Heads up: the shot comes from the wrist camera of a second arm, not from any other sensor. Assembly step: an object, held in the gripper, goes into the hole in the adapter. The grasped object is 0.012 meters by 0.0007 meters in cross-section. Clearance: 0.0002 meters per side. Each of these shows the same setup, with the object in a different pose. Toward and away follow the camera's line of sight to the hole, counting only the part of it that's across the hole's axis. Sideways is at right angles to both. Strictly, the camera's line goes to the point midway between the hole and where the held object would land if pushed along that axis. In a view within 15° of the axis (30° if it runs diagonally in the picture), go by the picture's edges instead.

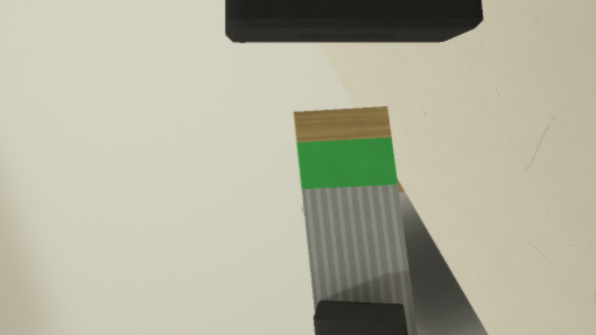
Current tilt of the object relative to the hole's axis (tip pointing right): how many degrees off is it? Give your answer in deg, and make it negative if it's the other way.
-4
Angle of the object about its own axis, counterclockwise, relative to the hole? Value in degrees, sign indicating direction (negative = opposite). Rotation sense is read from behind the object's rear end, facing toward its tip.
-1
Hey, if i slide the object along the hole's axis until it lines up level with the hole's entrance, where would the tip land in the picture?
(336, 35)

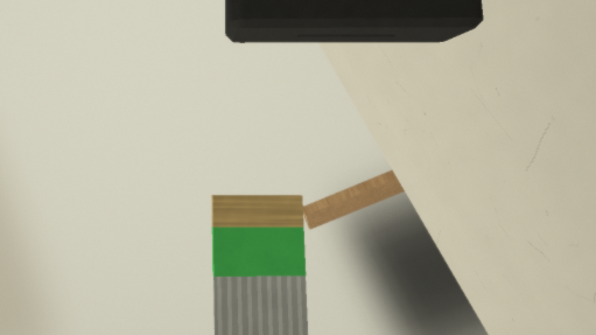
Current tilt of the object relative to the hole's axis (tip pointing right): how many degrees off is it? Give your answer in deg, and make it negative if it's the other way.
0
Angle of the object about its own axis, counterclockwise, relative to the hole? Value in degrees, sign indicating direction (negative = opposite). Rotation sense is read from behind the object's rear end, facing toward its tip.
-11
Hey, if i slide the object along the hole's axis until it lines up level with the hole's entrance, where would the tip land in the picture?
(253, 36)

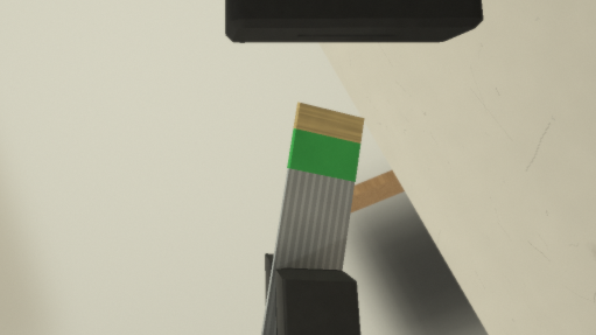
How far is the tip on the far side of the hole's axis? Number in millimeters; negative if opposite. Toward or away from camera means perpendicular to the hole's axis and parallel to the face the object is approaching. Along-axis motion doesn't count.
13.4
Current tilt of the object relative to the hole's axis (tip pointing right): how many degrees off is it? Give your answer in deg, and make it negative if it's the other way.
11
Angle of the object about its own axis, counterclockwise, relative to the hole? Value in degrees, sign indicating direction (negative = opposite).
-25
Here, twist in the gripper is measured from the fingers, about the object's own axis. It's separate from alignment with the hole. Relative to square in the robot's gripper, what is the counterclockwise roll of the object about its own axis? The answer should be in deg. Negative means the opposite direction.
-25
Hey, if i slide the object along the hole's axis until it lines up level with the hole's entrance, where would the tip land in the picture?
(328, 51)

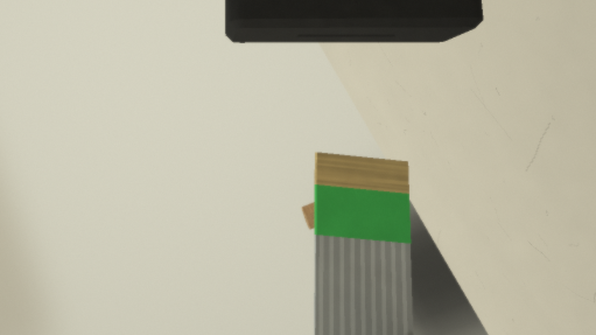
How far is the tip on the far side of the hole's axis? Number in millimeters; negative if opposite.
-1.2
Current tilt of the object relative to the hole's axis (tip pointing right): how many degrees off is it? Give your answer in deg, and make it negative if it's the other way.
2
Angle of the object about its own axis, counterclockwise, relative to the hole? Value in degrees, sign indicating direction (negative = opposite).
-11
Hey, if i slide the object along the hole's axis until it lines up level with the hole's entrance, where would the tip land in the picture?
(354, 33)

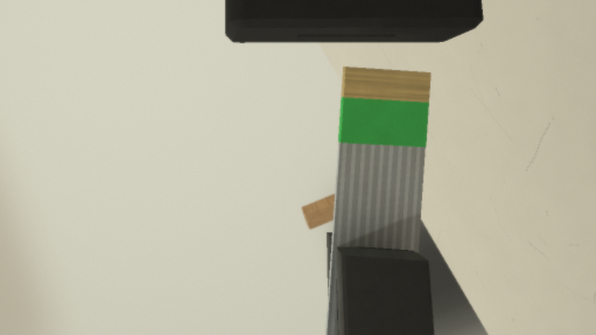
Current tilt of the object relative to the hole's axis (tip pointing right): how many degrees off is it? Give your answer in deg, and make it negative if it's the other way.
7
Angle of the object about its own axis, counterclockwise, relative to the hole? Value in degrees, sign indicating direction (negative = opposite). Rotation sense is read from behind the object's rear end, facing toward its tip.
-13
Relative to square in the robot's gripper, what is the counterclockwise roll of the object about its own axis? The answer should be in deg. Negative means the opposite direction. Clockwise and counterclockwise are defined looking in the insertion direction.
-21
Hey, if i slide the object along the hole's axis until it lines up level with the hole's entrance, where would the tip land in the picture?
(385, 35)

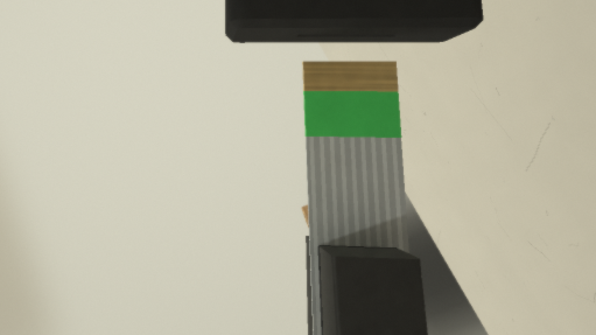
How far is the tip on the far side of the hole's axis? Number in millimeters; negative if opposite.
0.0
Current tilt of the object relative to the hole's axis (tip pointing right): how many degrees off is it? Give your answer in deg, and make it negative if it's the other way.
0
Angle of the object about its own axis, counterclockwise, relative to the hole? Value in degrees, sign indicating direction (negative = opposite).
0
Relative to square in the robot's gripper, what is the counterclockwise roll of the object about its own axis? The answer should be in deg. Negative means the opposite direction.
0
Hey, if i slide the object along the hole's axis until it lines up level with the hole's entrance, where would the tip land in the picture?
(347, 35)

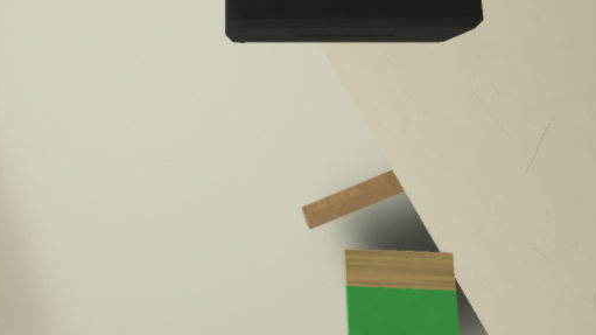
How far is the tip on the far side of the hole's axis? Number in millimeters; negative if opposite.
-4.5
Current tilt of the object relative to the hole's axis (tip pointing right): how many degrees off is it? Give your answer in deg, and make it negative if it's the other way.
0
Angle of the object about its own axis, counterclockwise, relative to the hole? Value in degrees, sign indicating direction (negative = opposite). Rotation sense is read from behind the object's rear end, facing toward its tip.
0
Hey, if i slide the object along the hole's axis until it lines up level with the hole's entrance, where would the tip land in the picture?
(382, 27)

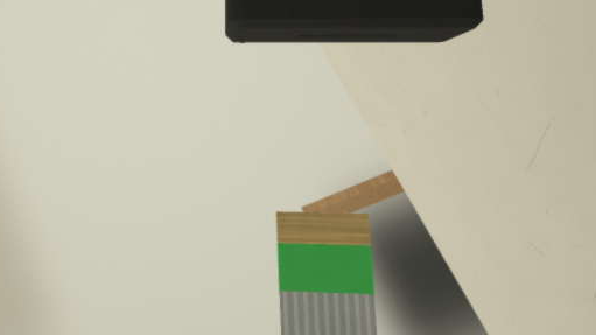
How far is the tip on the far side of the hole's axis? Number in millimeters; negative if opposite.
2.9
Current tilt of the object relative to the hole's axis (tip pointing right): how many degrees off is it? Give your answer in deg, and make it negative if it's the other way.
-1
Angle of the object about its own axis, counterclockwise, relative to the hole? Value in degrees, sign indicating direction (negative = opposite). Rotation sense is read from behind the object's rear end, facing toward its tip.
-1
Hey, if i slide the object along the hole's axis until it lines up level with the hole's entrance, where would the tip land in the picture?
(314, 40)
